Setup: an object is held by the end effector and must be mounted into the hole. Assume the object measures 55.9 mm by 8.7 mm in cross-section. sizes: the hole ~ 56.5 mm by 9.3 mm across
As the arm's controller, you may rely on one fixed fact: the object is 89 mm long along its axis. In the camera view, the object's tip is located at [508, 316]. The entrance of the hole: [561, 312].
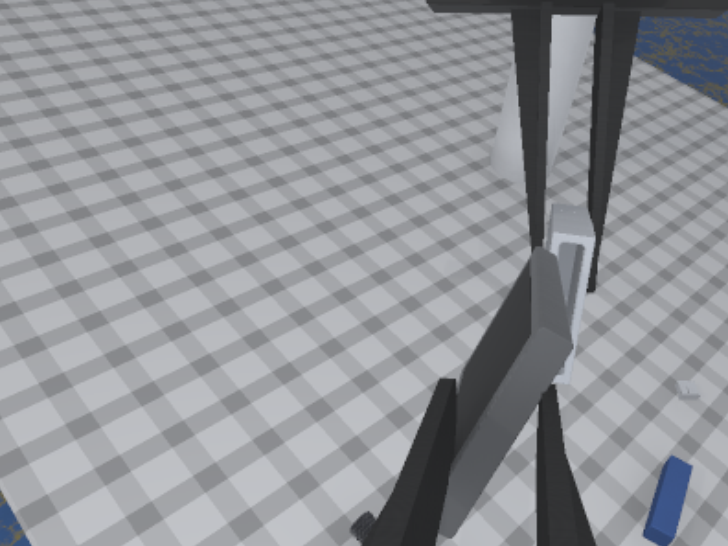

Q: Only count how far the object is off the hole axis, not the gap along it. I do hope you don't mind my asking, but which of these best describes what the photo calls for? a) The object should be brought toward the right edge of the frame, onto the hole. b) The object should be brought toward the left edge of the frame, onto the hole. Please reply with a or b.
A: a

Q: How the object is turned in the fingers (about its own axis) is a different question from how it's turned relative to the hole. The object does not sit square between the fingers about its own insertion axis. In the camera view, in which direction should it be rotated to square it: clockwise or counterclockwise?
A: Counterclockwise

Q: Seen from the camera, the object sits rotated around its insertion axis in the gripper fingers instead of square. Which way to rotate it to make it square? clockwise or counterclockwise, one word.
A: counterclockwise
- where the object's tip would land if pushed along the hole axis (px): [511, 293]
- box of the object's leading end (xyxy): [460, 244, 558, 384]
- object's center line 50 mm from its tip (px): [502, 370]

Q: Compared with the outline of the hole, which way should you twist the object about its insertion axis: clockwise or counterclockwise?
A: Twist it counterclockwise.

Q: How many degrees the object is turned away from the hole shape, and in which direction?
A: 22° clockwise
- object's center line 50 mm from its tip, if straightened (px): [497, 388]
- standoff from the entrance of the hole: 21.3 mm

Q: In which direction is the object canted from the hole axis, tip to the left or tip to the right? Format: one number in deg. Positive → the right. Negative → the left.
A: -1
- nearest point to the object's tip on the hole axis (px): [562, 335]

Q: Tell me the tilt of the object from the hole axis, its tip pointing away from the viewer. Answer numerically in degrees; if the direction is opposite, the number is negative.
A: 7

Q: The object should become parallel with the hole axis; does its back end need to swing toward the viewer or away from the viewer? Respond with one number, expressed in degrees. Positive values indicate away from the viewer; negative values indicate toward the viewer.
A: 7
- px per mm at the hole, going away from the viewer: 2.3

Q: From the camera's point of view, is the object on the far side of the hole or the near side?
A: The near side

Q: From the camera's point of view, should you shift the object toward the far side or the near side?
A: The far side
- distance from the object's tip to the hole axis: 21.1 mm
